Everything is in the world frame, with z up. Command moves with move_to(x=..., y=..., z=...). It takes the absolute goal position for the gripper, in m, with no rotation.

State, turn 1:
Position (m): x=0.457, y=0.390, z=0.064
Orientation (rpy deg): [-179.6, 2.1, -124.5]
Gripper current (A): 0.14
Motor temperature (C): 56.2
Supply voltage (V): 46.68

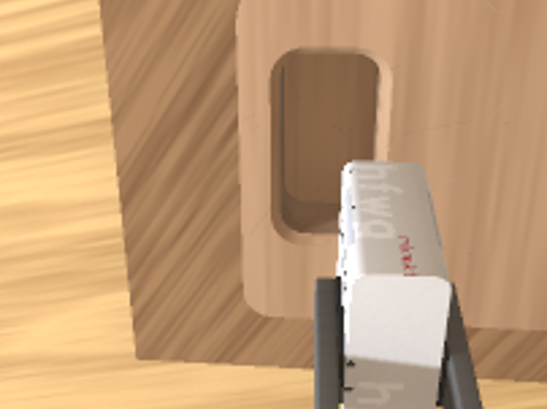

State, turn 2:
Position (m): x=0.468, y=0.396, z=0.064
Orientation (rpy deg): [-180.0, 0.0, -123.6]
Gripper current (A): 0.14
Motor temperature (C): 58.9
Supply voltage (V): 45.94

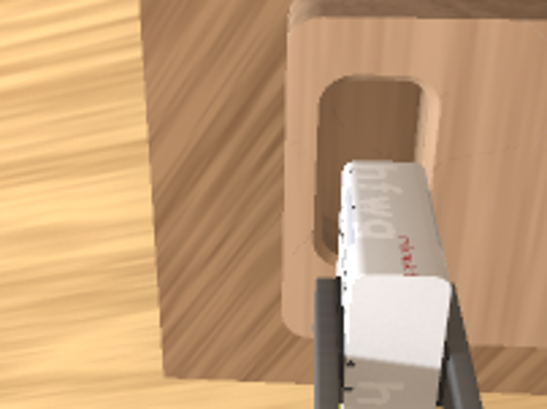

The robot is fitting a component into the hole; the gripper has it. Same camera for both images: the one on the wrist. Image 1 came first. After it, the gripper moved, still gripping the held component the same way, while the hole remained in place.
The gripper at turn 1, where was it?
x=0.457, y=0.390, z=0.064
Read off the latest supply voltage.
45.94 V
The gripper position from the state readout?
x=0.468, y=0.396, z=0.064
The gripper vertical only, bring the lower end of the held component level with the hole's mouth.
move_to(x=0.468, y=0.396, z=0.035)
